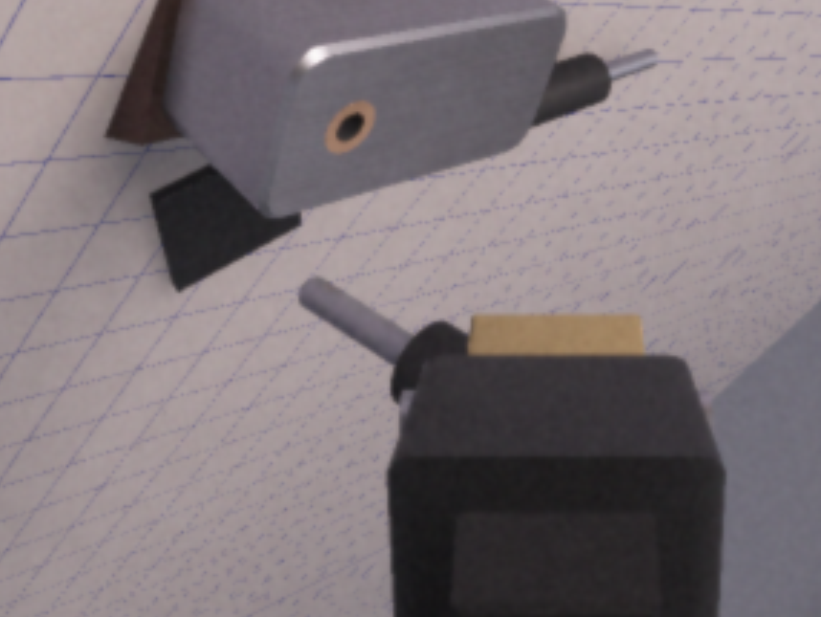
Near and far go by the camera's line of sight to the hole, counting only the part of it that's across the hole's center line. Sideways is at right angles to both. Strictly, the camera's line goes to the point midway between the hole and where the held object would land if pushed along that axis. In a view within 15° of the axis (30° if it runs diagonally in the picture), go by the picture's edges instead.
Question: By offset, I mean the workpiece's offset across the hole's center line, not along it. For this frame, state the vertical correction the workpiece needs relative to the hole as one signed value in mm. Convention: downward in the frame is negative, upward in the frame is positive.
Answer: +17.2 mm
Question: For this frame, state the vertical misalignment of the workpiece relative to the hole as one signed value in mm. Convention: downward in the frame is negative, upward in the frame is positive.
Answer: -17.2 mm
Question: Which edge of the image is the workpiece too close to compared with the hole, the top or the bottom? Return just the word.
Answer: bottom
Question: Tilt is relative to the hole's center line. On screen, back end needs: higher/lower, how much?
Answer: Lower, 10.2°
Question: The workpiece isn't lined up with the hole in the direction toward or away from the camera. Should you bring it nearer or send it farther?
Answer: Farther
